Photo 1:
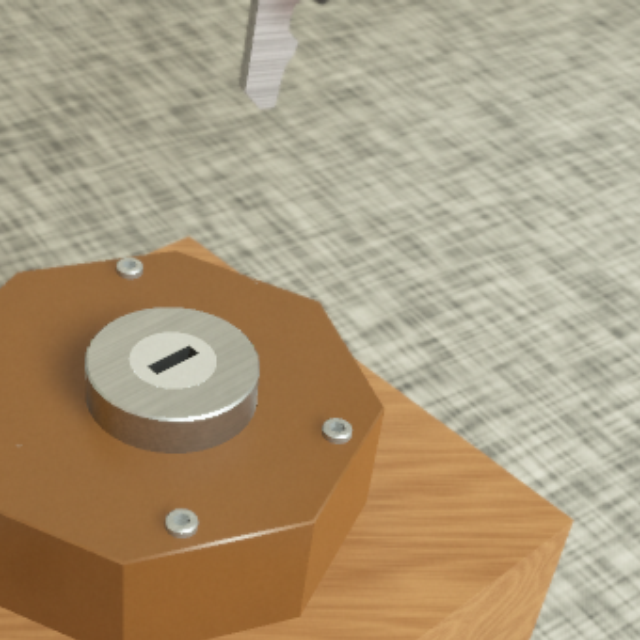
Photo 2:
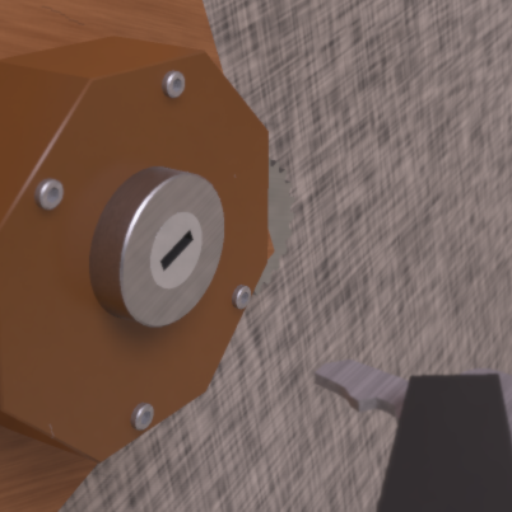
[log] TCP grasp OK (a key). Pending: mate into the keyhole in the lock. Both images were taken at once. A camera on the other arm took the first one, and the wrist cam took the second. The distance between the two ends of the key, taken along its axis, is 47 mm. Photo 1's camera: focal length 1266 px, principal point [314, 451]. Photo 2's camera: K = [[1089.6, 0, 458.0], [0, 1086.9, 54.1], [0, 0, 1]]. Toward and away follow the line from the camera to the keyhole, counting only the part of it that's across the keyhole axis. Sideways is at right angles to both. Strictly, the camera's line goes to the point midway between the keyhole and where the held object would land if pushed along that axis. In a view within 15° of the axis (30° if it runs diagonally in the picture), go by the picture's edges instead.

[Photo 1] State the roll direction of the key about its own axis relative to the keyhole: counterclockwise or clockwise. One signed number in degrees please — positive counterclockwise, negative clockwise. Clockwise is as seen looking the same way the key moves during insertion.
-12.8
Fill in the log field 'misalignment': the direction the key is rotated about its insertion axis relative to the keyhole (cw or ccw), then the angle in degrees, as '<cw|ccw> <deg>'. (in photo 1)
cw 12.8
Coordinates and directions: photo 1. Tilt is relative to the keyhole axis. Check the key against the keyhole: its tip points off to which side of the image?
Left
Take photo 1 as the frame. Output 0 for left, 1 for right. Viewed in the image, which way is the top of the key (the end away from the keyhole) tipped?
1
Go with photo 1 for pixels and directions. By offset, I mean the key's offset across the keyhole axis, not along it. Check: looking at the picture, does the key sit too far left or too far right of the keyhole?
Too far right
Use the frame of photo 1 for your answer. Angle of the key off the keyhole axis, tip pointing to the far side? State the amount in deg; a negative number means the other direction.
-2.8
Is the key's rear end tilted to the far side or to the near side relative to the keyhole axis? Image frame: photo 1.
far side
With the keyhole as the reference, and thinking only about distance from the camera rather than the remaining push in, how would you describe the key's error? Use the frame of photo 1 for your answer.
Further from the camera than the target
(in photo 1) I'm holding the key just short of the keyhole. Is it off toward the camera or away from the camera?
It's off away from the camera.
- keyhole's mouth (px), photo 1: [173, 359]
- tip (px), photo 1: [263, 104]
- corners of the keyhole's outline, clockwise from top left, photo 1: [146, 366], [189, 345], [199, 353], [156, 374]
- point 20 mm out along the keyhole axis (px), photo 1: [176, 263]
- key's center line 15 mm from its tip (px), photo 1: [279, 10]
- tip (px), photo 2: [320, 373]
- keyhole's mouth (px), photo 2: [176, 250]
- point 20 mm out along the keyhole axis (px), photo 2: [263, 272]
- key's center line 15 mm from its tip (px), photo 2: [396, 403]
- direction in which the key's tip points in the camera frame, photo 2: [-0.86, -0.16, 0.49]
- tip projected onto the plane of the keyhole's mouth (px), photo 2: [120, 313]
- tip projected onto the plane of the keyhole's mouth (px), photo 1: [244, 321]
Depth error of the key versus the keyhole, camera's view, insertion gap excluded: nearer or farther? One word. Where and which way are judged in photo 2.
nearer
